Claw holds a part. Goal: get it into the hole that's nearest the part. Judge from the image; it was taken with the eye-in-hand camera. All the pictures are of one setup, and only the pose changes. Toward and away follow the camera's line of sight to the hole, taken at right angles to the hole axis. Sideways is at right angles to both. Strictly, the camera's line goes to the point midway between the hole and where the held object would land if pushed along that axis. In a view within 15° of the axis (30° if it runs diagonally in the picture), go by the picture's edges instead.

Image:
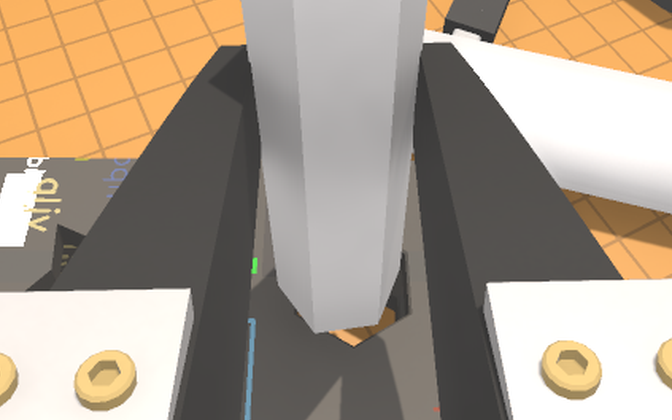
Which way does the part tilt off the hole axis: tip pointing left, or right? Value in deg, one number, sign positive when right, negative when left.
2

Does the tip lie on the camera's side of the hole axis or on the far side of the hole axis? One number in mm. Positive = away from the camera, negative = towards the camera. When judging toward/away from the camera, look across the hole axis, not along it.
-1

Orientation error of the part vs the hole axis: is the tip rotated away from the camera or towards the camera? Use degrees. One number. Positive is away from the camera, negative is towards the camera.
2

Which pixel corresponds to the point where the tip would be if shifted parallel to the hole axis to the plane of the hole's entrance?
(339, 283)

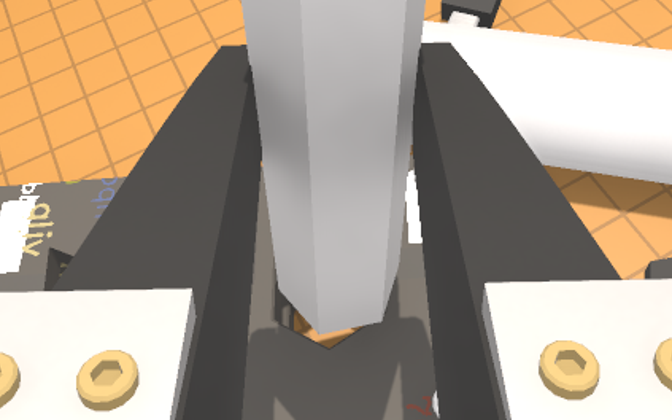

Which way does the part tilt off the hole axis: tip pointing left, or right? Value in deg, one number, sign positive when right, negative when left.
-6

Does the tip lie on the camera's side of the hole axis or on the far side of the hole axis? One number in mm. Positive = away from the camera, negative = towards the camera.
-2

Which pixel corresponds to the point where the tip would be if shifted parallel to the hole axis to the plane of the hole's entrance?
(341, 289)

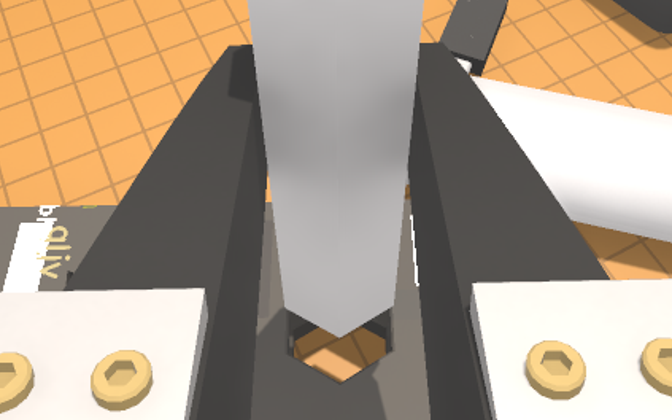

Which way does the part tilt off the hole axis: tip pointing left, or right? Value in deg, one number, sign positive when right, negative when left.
0

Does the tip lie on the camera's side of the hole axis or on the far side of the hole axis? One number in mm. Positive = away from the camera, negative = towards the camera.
0

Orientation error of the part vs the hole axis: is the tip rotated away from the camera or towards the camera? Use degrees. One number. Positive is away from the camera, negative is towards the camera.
0

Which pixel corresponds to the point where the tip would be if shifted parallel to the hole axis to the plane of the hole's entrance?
(339, 321)

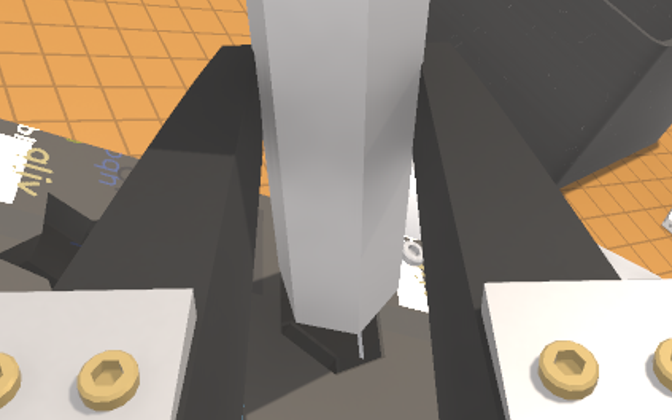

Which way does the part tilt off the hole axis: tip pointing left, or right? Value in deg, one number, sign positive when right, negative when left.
14

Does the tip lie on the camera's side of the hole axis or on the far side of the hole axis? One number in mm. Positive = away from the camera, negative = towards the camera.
-2

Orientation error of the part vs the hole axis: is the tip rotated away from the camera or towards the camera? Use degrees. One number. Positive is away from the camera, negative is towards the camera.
27

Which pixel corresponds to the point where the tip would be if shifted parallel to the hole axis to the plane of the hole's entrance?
(315, 312)

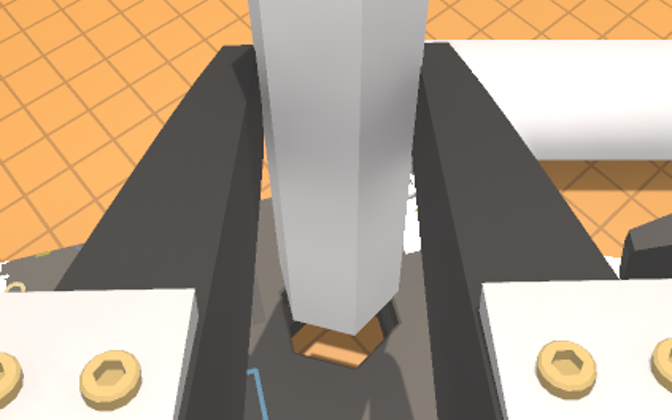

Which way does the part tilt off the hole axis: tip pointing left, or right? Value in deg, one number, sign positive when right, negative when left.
0

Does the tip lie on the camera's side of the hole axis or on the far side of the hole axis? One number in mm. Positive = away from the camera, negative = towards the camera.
0

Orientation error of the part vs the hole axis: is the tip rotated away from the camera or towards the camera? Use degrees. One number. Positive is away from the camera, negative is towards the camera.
0

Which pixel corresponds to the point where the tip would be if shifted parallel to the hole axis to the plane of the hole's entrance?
(338, 305)

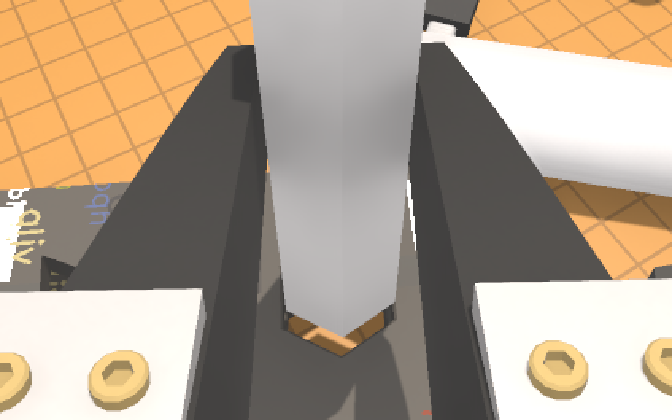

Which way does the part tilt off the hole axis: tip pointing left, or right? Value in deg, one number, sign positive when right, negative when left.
0

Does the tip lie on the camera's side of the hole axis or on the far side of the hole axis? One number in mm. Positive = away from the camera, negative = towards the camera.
0

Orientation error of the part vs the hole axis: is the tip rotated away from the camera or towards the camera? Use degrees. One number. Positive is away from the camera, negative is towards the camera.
0

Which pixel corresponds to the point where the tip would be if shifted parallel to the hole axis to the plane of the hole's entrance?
(338, 291)

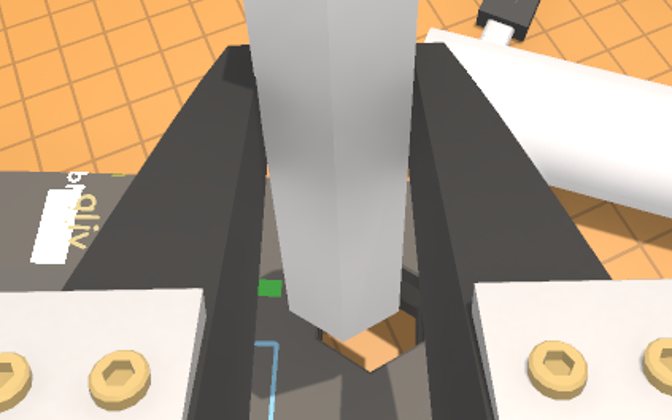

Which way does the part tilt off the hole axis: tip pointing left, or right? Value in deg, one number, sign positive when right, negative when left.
1

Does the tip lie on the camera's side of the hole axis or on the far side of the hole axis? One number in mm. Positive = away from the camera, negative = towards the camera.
0

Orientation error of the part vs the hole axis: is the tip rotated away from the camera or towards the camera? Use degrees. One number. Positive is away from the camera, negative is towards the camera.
-7

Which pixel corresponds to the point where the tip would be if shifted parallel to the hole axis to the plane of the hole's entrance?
(345, 306)

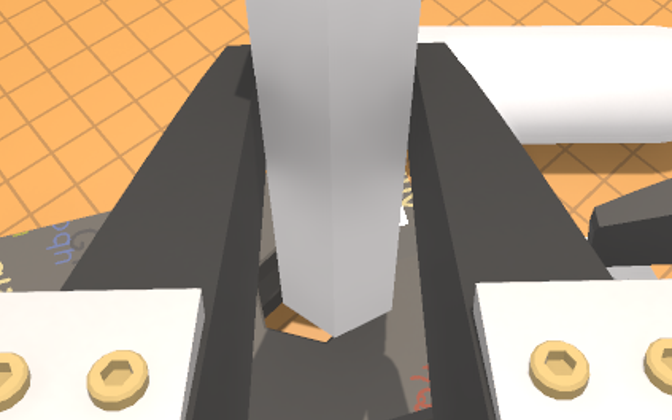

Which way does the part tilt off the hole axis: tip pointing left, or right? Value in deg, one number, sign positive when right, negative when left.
0

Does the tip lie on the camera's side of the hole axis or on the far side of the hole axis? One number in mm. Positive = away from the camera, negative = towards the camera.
-5

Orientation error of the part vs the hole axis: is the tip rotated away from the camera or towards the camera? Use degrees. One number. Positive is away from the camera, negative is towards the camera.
0

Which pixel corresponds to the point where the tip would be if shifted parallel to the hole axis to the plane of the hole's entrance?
(339, 305)
